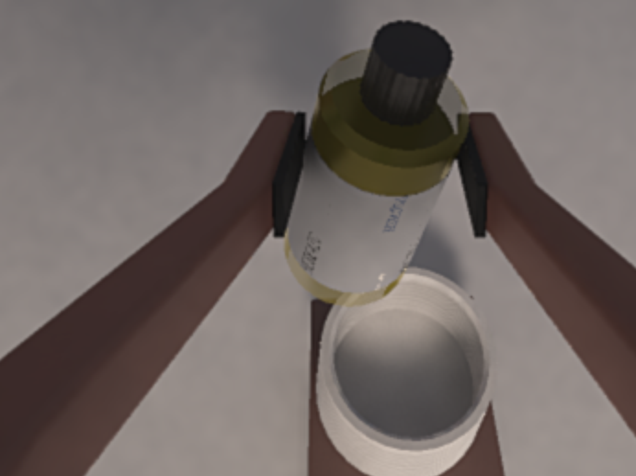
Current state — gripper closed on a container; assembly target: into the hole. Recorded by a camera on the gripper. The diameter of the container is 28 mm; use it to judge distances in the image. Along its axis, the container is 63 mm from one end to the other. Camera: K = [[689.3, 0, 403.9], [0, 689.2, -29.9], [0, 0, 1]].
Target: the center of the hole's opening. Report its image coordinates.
(409, 349)
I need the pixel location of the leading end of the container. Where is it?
(345, 248)
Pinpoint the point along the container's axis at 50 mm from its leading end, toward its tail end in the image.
(396, 99)
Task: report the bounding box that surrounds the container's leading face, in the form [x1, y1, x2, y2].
[292, 201, 397, 301]
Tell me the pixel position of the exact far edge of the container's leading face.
(357, 203)
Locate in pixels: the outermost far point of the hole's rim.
(420, 279)
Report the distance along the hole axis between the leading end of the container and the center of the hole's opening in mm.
29.7 mm
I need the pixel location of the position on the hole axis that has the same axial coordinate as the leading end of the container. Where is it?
(427, 281)
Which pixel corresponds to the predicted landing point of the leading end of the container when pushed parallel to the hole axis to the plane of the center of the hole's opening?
(336, 318)
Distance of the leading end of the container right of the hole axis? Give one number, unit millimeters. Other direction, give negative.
-19.1
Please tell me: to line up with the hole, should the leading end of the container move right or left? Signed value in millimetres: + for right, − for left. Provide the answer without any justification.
19.1
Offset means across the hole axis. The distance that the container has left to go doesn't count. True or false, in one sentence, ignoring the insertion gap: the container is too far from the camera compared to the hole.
True, it is too far from the camera.
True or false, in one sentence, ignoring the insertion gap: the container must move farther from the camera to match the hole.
False, it must not move farther from the camera.
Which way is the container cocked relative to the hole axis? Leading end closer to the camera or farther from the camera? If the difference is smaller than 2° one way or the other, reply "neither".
neither
